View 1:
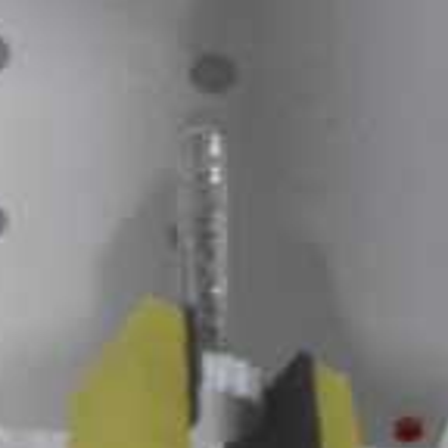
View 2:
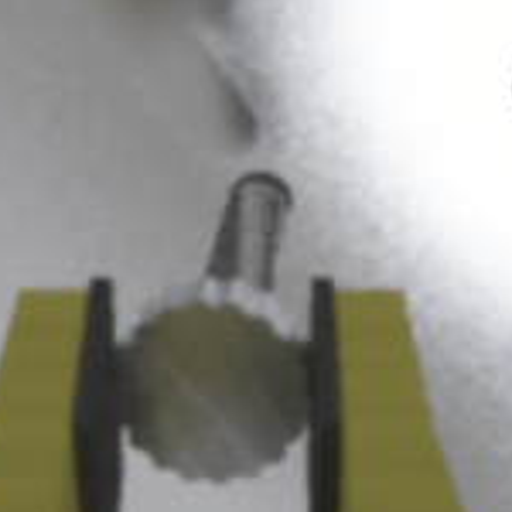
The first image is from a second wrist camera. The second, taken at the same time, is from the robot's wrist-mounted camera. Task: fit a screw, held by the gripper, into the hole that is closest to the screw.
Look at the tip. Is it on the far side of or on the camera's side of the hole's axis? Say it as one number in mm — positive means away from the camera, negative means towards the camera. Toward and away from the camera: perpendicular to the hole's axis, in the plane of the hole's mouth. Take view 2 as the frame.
-3.0

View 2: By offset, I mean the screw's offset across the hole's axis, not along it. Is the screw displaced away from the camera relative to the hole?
No

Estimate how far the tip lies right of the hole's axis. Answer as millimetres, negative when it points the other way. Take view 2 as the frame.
-0.3

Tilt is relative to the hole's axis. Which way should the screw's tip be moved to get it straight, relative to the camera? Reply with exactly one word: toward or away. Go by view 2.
toward

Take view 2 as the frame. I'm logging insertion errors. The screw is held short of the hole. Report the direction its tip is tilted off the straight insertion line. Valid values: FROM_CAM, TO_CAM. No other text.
FROM_CAM

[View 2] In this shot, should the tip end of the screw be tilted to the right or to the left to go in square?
It should be tilted to the left.

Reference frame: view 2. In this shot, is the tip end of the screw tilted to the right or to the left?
It's tilted to the right.
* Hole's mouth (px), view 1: (213,74)
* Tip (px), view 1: (202,141)
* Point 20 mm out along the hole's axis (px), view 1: (217,203)
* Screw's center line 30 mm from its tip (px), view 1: (203,388)
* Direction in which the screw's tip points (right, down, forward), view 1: [-0.03, -0.90, 0.44]
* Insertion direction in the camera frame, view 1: [-0.06, -0.80, 0.60]
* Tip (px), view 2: (256,213)
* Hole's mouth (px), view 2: (260,200)
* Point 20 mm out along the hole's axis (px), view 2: (261,335)
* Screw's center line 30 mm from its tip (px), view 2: (215,372)
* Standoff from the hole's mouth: 7.6 mm
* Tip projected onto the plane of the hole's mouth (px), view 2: (256,167)
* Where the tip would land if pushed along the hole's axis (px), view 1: (201,94)
